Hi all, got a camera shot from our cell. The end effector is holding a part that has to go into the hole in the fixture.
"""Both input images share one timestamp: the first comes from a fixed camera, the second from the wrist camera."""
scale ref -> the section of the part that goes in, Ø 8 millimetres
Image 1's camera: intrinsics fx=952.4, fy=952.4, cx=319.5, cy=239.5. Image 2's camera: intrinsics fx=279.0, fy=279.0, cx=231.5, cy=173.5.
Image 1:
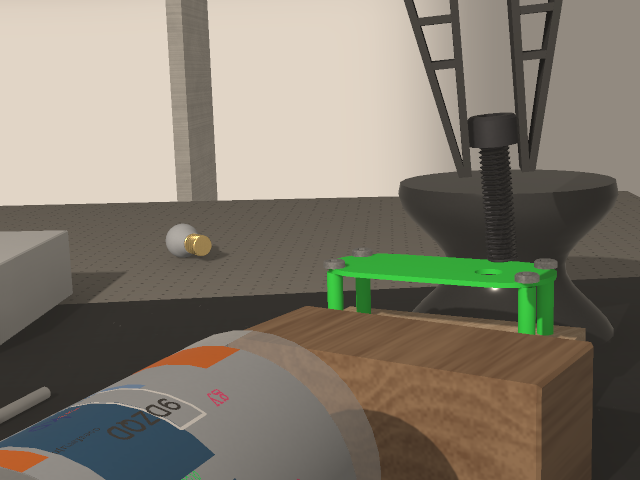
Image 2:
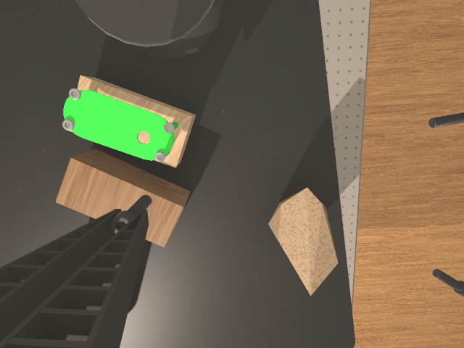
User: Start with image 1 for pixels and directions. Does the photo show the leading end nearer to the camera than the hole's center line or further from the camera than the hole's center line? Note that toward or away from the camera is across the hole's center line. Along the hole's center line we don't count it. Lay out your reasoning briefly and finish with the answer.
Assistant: Image 1: leading end at (502, 259), hole at (488, 271)
Image 2: leading end at (146, 200), hole at (143, 137)
Let g be the gap along the axis, d the offset away from image 1's camera, and s the offset to the right in image 1
s ≈ 3.7 mm
In image 1 it looks 3.3 mm out along the axis: 0.98 g + 0.21 d = 3.3
In image 2 it looks 36.8 mm across the axis (down is positive): -0.9 d + 0.45 s = 36.8
Solving: g = 11.7 mm, d = -39.0 mm
Answer: Nearer

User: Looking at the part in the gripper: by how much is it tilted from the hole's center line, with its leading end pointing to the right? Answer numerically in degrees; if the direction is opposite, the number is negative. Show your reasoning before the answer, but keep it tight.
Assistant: Leading end at (502, 259)
30 mm back along its center line: (493, 143)
If it were straight, that would be at (502, 142)
The difference has a component of 8.6 px to the left
At about 4.05 px/mm, that's 8.6 / 4.05 = 2.1 mm
Its rear end leans asin(2.1 / 30) = 4° that way, so its leading end points to the right
Answer: 4
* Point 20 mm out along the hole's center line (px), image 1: (488, 205)
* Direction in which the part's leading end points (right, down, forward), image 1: [0.11, 0.97, 0.20]
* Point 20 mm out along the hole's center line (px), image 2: (133, 142)
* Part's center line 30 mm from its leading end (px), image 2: (127, 220)
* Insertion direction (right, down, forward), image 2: [-0.01, -0.26, 0.97]
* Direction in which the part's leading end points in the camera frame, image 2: [0.06, -0.29, 0.95]
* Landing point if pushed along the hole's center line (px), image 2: (150, 194)
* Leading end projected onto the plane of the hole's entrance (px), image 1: (502, 303)
